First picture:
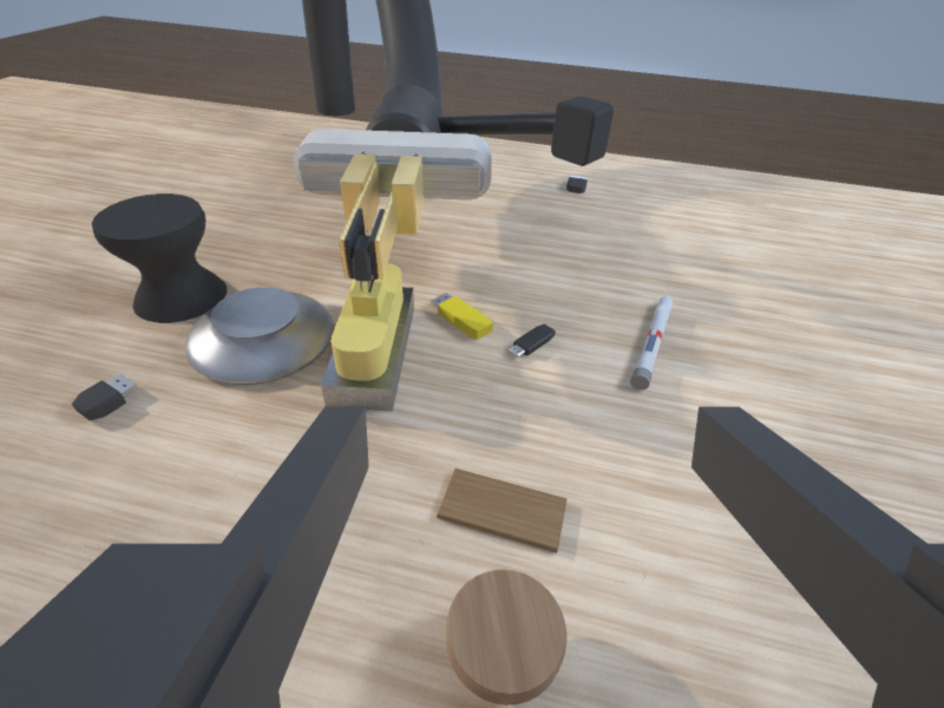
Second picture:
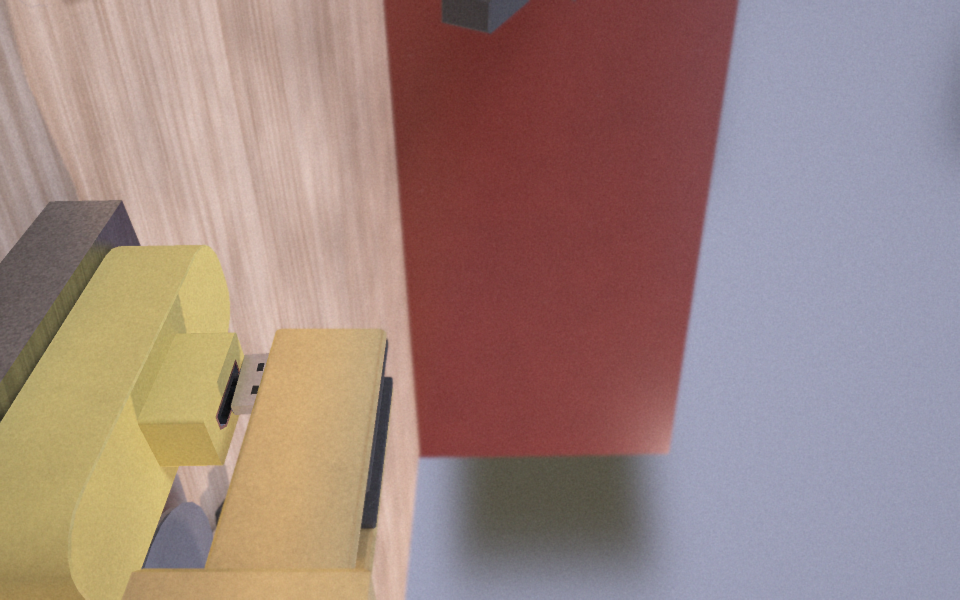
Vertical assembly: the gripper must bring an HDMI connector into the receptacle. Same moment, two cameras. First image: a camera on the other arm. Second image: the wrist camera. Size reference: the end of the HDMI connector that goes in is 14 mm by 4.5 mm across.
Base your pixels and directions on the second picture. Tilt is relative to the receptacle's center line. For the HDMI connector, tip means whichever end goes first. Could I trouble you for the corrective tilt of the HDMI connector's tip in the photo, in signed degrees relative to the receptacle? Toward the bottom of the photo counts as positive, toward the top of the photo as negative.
-3.1°
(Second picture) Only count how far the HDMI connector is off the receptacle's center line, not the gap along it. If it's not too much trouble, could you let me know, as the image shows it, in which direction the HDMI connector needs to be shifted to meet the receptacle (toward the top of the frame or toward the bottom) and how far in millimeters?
Toward the bottom of the frame, 2 mm
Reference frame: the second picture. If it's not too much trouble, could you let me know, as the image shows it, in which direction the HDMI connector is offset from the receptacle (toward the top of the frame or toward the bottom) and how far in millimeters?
Toward the top of the frame, 2 mm
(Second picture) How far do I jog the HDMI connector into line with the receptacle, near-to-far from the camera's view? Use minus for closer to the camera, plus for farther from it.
-2 mm
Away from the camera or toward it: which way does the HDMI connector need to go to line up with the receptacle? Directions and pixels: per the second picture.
toward
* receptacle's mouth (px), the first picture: (368, 284)
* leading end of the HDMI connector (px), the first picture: (366, 285)
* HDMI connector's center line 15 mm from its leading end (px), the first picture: (364, 261)
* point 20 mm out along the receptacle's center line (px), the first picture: (364, 252)
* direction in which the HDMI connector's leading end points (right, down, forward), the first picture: [-0.08, 0.72, 0.69]
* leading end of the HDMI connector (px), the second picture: (240, 387)
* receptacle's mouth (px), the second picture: (229, 396)
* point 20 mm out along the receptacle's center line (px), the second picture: (327, 395)
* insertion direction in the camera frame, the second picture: [-1.00, 0.02, 0.00]
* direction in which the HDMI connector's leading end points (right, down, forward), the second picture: [-1.00, 0.07, 0.00]
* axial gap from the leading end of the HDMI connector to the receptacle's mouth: 0.001 m
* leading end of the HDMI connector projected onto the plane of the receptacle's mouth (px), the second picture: (233, 387)
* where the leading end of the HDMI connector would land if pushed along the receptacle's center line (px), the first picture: (366, 287)
